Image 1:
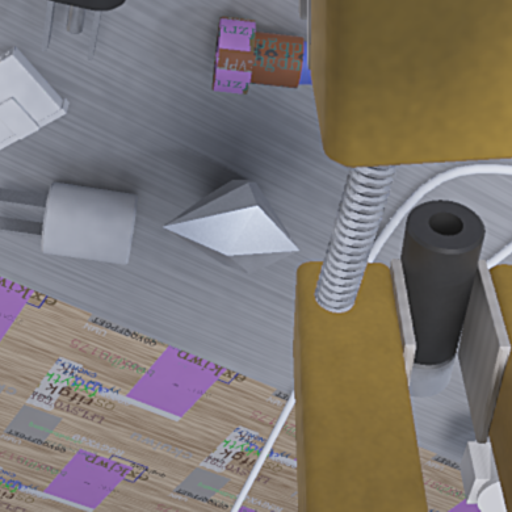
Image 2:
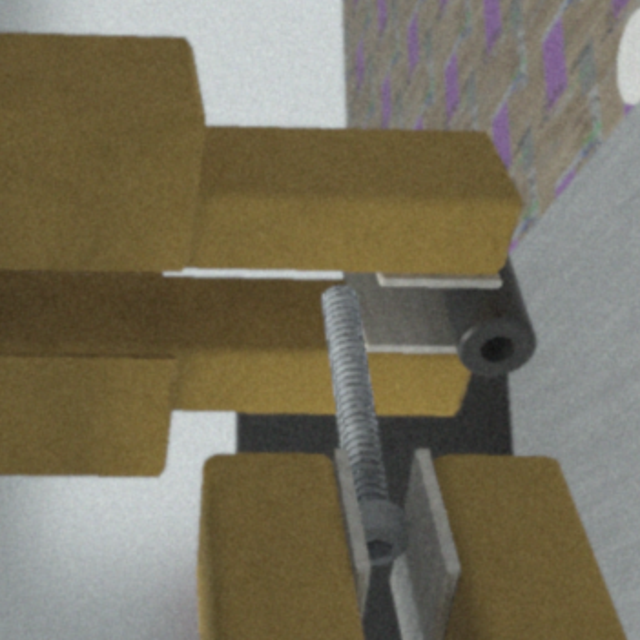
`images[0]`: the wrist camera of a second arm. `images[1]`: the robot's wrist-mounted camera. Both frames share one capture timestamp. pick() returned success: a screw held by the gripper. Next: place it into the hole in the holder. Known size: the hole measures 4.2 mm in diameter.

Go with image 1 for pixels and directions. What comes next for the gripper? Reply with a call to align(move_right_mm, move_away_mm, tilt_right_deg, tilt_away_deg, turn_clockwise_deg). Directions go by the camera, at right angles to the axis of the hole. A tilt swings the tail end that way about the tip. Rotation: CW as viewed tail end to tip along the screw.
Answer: align(10.5, 26.4, -8, -4, 0)
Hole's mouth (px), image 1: (446, 223)
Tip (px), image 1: (334, 298)
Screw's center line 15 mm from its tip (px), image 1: (370, 177)
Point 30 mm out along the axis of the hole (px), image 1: (489, 9)
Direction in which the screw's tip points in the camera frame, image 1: [-0.13, 0.76, 0.64]
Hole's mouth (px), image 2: (497, 349)
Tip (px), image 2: (339, 296)
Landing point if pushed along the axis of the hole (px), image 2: (329, 232)
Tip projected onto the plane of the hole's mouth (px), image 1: (326, 378)

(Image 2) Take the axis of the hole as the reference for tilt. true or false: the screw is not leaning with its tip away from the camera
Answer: true

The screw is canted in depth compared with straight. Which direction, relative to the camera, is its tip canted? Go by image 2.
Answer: Toward the camera
